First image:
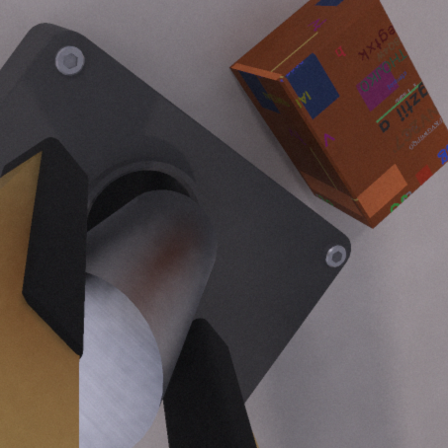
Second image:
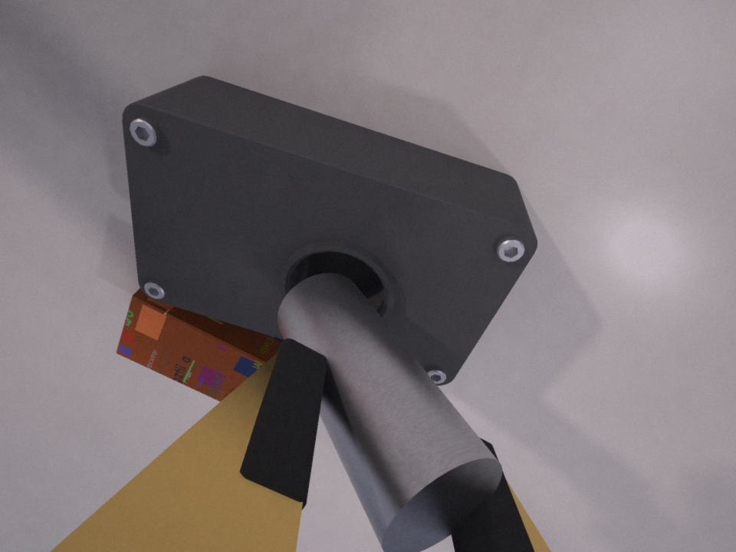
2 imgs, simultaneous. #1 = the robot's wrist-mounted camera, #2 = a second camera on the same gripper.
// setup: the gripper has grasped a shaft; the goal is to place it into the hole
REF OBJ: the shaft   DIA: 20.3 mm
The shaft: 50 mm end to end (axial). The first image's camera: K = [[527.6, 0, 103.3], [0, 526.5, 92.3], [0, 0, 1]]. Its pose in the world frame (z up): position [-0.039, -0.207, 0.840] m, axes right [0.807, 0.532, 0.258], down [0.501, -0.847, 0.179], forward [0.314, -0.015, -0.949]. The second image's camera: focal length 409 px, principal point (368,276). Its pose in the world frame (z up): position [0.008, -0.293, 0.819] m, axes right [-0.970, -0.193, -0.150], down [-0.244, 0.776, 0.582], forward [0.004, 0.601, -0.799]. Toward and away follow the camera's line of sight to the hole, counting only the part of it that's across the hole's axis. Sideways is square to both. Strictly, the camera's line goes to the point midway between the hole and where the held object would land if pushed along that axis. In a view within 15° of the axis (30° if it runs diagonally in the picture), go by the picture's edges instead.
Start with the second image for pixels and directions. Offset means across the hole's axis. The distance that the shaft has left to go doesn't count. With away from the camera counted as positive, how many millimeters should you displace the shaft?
-1.0 mm

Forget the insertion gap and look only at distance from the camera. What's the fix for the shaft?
Move it toward the camera.

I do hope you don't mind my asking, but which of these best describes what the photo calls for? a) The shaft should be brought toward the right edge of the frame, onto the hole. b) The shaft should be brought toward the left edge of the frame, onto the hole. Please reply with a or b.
a

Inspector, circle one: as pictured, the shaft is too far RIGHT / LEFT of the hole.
Left

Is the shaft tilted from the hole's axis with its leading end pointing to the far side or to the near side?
far side

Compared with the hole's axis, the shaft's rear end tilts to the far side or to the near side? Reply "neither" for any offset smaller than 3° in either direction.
near side

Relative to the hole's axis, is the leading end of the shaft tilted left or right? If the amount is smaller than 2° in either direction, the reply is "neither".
left

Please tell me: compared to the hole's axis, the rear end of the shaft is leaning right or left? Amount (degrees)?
32.1° right
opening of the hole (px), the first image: (143,226)
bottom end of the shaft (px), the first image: (164,241)
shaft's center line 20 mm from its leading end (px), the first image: (139,274)
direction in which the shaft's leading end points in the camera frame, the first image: [0.31, 0.01, 0.95]
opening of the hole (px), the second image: (335,295)
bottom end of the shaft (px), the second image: (320,310)
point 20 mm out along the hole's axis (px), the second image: (315,355)
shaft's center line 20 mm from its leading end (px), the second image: (356,368)
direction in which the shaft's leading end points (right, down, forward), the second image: [-0.44, -0.50, 0.75]
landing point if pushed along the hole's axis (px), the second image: (326,294)
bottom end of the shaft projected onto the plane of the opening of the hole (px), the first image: (153,228)
